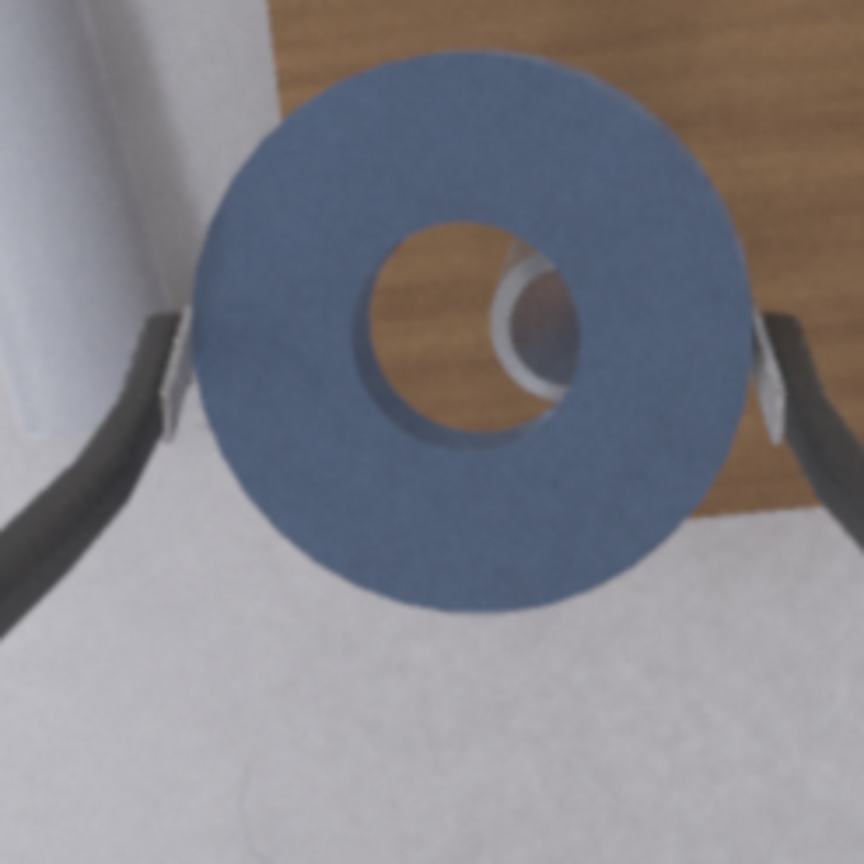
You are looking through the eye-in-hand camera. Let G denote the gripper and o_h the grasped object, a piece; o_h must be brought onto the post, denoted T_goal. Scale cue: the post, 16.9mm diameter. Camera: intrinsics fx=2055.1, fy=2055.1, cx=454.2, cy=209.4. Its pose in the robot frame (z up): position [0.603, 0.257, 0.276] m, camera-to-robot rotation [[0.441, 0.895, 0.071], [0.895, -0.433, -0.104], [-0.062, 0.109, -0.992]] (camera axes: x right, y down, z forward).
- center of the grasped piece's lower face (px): (478, 323)
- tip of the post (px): (569, 327)
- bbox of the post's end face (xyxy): [508, 266, 630, 386]
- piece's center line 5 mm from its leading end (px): (470, 331)
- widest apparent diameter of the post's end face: 122 px
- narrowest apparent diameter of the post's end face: 119 px
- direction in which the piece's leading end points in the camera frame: [0.17, -0.11, 0.98]
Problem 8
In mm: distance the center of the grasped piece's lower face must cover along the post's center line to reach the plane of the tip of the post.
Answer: Can't tell exactly from nearly end-on: probably 1 to 24 mm. A side view would settle it.
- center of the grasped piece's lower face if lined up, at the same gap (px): (568, 360)
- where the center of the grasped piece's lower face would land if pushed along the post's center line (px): (488, 292)
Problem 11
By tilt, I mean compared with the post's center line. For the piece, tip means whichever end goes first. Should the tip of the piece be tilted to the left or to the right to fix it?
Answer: The tip should be tilted to the left.
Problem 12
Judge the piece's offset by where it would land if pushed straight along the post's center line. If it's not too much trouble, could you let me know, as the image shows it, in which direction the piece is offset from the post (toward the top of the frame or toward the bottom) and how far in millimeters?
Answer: Toward the top of the frame, 3.6 mm
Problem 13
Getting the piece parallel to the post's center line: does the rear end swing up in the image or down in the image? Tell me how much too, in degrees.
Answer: 0°
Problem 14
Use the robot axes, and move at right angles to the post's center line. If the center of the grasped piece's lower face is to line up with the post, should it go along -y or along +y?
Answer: +y
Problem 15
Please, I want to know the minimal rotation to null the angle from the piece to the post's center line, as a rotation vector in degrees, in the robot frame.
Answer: [-5, 3, 0]
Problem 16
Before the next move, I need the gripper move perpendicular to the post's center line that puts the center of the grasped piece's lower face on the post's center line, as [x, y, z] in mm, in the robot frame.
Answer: [7.0, 6.2, 0.0]
